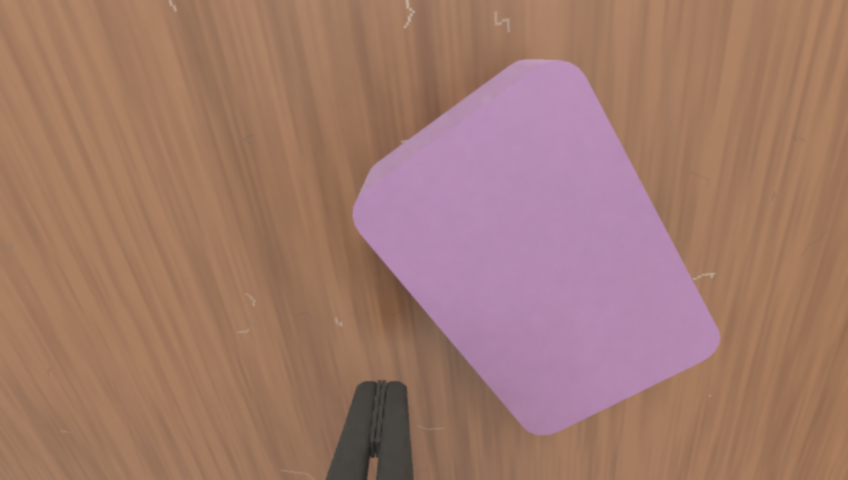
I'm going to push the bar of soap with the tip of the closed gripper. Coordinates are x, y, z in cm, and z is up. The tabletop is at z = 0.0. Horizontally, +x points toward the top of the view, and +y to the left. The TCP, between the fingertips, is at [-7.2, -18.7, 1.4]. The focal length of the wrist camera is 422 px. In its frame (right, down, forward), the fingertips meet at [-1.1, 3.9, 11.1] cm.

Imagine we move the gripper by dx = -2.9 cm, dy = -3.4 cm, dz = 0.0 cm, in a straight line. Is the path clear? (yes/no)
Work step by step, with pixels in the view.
Path of the gripper's tip: [382, 387] to [502, 463]
Height above the table: 1.4 cm to 1.4 cm
Nothing is in the way.
Answer: yes
